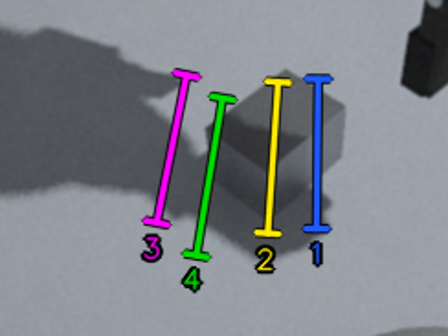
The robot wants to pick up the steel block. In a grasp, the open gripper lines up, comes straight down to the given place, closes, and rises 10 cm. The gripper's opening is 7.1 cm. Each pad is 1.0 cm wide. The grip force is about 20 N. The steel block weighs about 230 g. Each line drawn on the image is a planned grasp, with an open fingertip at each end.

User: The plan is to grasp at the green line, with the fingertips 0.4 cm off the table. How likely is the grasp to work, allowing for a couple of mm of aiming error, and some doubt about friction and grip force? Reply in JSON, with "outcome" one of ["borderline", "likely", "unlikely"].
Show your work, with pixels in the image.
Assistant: Open fingertips: (196, 255) and (222, 98)
Way in: clear.
The fingers overlap it by 2.2 cm from their tips.
They meet a corner or a slope.
That's too steep for friction to hold.
Answer: {"outcome": "unlikely"}
